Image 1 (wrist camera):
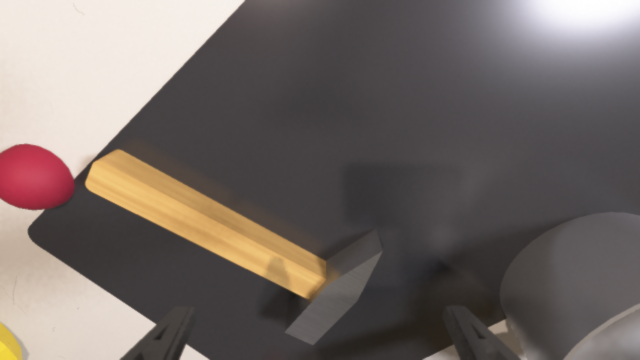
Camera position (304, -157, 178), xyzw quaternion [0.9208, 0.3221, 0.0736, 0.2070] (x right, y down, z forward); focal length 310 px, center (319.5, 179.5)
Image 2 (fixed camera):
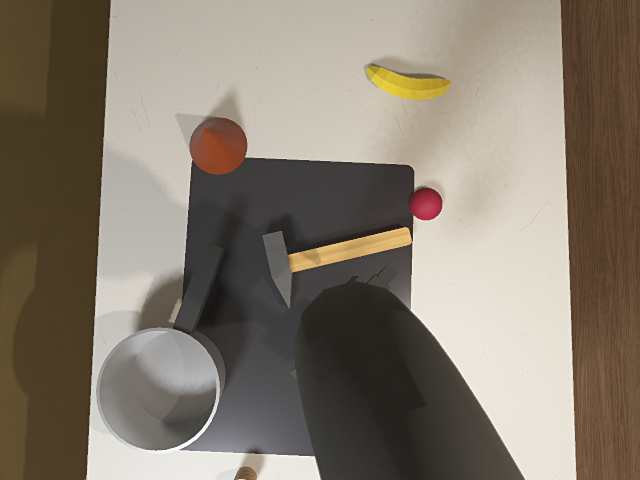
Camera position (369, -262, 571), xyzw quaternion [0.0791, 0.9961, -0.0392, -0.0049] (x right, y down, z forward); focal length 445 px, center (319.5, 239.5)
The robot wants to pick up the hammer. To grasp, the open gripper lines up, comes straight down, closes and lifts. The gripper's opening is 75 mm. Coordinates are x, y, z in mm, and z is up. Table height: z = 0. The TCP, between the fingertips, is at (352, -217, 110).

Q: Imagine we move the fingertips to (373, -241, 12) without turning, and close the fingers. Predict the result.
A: The fingers miss it, and close on air.
